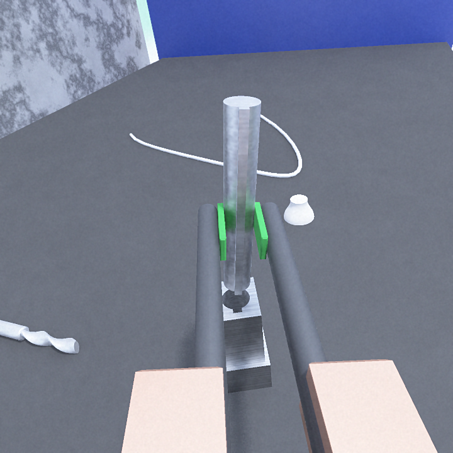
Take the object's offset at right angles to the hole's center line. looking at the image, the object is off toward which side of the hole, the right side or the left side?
the right side
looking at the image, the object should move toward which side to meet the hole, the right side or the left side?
the left side
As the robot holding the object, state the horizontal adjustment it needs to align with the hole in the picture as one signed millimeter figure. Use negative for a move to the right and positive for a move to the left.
+1.4 mm
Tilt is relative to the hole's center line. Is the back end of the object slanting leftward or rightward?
It slants rightward.
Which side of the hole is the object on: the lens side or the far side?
the far side
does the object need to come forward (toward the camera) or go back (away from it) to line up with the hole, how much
forward, 2.9 mm
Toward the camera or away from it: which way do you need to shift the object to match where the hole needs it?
Toward
